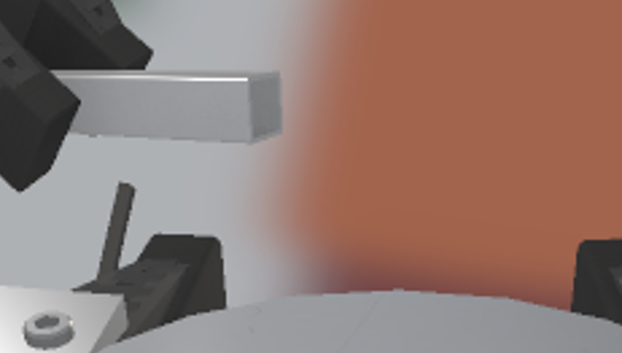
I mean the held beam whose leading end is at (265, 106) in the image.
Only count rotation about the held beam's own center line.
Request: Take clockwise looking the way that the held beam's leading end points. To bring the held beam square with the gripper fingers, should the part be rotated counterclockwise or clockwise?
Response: Clockwise
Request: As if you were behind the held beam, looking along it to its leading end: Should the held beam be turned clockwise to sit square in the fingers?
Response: Yes
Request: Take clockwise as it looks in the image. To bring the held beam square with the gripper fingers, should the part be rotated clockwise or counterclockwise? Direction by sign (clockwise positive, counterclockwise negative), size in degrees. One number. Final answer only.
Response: -17
